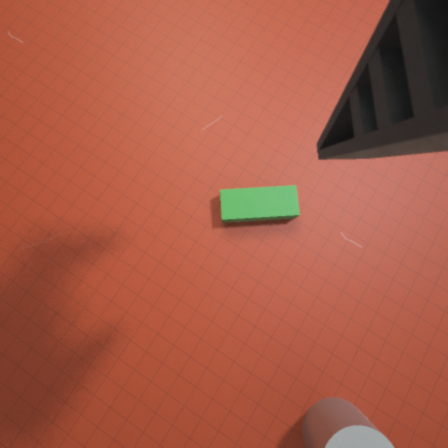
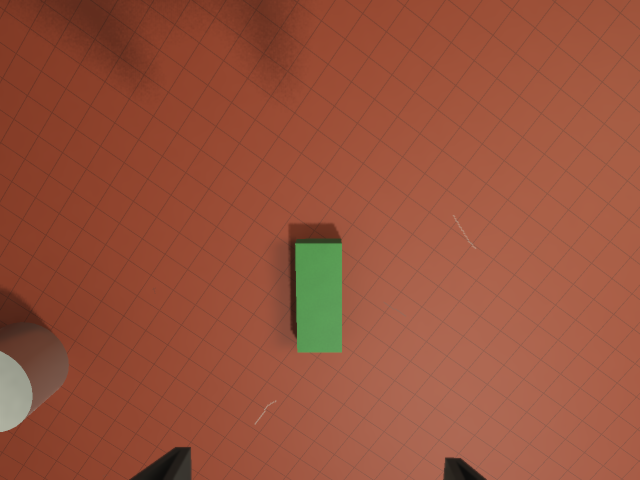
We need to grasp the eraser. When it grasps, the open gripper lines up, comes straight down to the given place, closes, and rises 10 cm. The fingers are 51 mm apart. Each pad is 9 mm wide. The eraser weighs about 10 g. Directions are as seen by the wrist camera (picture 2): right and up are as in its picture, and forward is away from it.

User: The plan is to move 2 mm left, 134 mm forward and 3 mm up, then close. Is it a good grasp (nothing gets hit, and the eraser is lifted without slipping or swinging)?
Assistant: Yes
